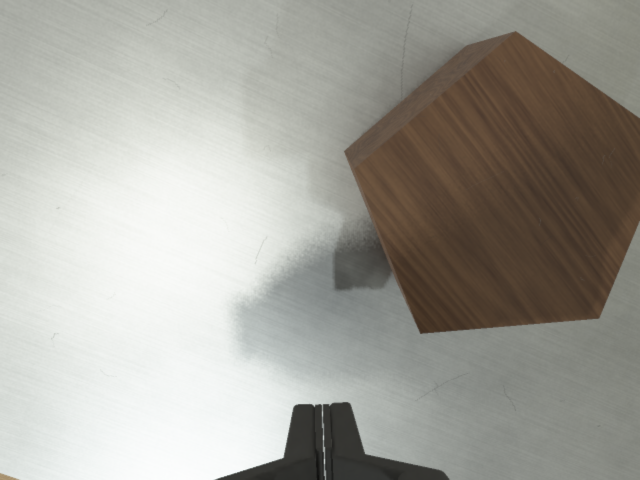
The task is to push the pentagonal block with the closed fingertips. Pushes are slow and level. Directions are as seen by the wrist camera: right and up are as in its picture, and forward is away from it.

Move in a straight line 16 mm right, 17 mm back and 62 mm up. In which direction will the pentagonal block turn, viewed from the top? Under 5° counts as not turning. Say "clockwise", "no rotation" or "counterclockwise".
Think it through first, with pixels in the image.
The push goes from (322, 423) to (384, 205).
In the image, it goes mostly up.
The center of mass is at (486, 191). Projected to the push's height, it's at (505, 201).
The push's line passes left of the center of mass.
Pushing up, left of the center of mass, turns it clockwise.
Answer: clockwise
